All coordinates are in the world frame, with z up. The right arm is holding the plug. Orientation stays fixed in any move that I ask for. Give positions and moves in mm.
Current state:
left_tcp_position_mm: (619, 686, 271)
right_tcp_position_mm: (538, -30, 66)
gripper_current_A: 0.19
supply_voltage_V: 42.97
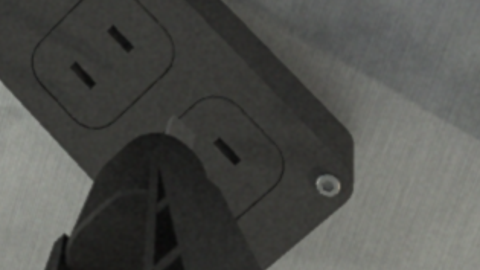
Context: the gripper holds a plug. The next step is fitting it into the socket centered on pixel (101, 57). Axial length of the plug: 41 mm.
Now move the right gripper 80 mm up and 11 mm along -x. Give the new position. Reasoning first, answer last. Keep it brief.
Now at (538, -30, 66)
Move by (-11, 0, 80)
x: 538 - 11 = 527
y: -30 + 0 = -30
z: 66 + 80 = 146
Final answer: (527, -30, 146)
